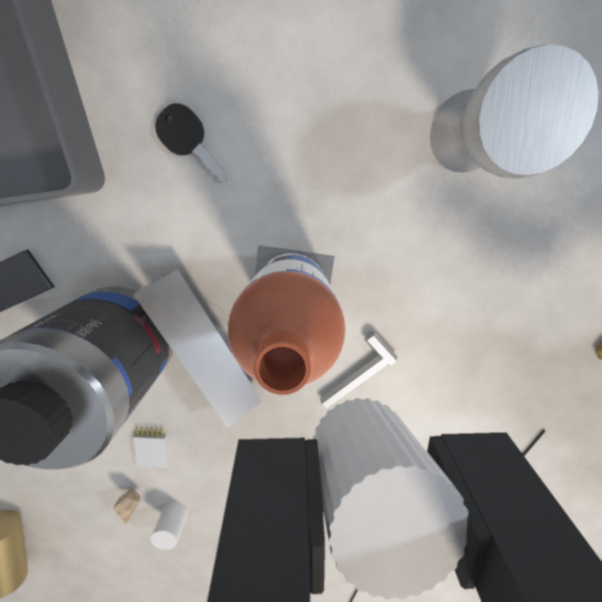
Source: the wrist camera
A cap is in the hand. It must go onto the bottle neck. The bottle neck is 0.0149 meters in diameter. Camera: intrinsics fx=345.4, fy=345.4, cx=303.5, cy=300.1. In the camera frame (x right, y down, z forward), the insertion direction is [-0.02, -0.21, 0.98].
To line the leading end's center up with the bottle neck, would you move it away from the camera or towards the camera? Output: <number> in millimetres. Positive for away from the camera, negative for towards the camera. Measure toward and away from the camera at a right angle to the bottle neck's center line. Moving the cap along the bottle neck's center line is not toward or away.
-8
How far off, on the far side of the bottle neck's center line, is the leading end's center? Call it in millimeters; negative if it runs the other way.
8
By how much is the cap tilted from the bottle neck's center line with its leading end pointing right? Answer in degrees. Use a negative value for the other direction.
-4
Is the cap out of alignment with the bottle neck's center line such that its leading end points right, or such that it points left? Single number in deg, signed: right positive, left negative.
-4
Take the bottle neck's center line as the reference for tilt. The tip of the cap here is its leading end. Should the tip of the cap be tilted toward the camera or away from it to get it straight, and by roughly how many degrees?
Toward the camera, 6°
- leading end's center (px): (359, 443)
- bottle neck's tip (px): (282, 369)
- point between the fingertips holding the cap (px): (371, 459)
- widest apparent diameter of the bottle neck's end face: 57 px
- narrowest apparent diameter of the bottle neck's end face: 53 px
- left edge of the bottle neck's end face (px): (253, 372)
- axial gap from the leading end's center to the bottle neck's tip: 22 mm
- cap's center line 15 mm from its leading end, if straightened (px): (375, 501)
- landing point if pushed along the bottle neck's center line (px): (345, 392)
